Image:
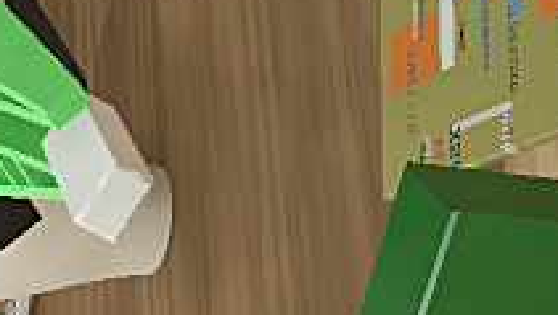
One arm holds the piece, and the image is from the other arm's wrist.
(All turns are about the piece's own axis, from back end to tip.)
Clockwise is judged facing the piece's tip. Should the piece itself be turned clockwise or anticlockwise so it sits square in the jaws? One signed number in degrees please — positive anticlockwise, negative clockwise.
-28
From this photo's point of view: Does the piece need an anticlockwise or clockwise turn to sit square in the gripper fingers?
clockwise
